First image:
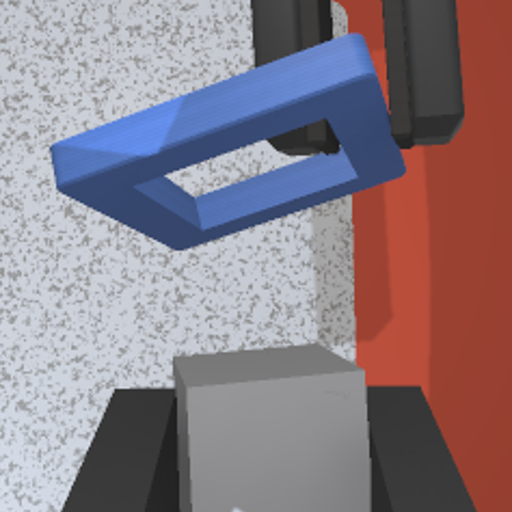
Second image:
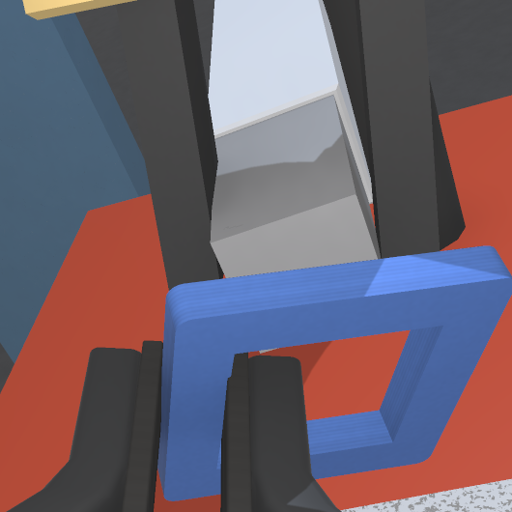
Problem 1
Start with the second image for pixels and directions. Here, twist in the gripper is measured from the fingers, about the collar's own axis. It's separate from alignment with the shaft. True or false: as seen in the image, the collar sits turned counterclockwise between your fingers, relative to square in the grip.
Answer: False
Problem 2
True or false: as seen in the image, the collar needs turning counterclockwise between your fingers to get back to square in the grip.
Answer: True
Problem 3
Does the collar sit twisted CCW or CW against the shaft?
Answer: It sits twisted 24° CW.
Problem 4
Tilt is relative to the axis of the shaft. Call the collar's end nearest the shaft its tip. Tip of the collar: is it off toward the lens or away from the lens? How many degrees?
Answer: Toward the lens, 17°
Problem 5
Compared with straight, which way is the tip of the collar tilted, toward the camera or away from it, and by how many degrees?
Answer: Toward the camera, 17°
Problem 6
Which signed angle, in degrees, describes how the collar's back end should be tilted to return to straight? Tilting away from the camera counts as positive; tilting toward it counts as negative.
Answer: -17°
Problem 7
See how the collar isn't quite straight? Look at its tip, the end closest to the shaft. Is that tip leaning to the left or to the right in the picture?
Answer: Left
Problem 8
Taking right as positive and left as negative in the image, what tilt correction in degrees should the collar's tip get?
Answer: 12°
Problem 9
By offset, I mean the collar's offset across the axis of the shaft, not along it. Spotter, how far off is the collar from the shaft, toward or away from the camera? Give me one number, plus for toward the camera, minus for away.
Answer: +1.9 mm
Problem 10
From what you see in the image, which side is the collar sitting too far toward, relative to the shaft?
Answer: The left
